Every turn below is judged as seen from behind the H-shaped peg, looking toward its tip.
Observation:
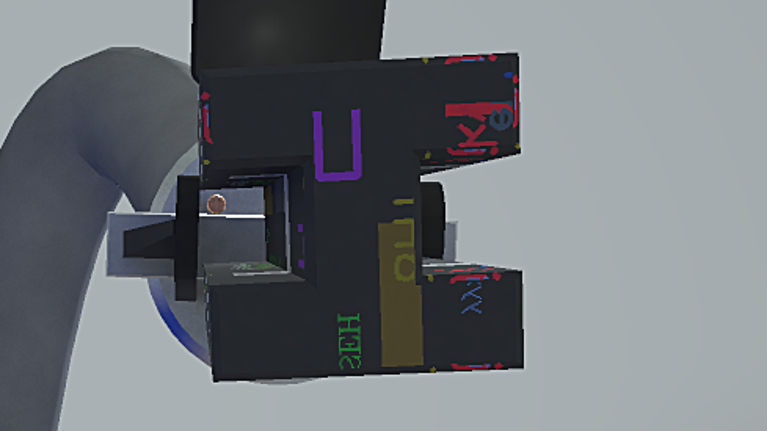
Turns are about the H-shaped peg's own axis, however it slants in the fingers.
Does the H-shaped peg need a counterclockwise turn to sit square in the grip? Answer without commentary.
Yes

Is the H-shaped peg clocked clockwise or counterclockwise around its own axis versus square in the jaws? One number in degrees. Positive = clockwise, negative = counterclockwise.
4
